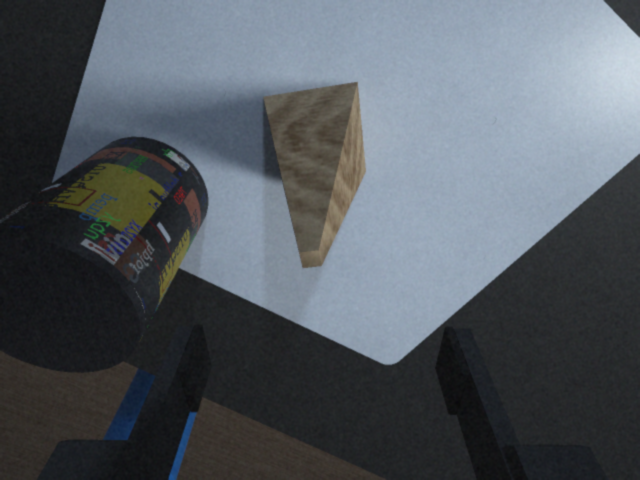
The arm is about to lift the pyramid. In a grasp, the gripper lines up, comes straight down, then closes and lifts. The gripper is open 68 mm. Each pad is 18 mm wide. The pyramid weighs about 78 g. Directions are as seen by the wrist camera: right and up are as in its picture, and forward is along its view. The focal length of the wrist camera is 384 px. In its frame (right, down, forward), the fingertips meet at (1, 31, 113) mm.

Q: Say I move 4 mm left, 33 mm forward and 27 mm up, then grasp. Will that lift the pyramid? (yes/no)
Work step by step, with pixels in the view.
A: Open fingertips: (221, 249) and (401, 250)
Their height above the table: 103 mm
Way in: clear.
The fingers overlap it by 21 mm from their tips.
Width at the pads: 14 mm
Once gripped, the pads press on it about 15° from head-on.
Weight: about 78 g
Center of mass: (316, 157), 5 mm horizontally from the middle of where it's gripped
The pads can hold that.
Answer: yes
